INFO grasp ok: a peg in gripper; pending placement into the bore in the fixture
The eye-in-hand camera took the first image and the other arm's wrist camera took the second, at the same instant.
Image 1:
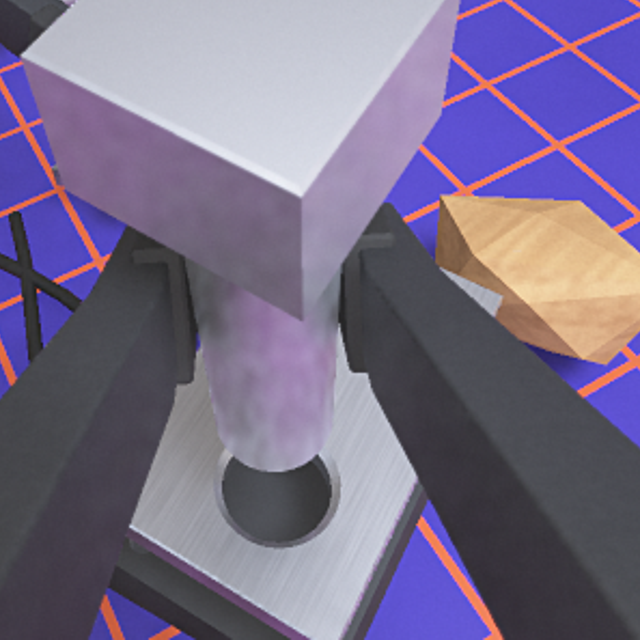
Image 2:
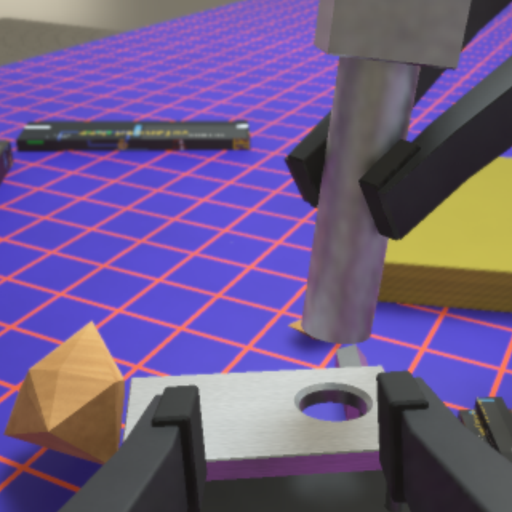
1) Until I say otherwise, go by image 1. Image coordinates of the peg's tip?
(274, 412)
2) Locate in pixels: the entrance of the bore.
(277, 483)
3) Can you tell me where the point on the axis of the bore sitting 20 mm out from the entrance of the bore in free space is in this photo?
(282, 429)
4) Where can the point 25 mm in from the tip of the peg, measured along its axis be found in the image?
(269, 340)
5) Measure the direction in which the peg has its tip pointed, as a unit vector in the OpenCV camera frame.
[0.05, 0.62, 0.78]
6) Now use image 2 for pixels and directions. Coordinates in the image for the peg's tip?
(335, 328)
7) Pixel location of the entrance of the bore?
(333, 401)
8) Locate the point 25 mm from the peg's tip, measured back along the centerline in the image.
(350, 238)
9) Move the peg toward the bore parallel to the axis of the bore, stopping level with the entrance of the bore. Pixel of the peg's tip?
(333, 404)
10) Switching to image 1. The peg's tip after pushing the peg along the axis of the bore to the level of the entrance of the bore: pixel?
(268, 475)
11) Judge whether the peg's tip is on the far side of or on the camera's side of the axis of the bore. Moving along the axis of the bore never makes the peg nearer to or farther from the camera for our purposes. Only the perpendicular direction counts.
Far side
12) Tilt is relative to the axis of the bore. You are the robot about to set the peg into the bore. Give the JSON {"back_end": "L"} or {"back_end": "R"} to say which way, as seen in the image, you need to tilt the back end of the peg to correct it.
{"back_end": "R"}
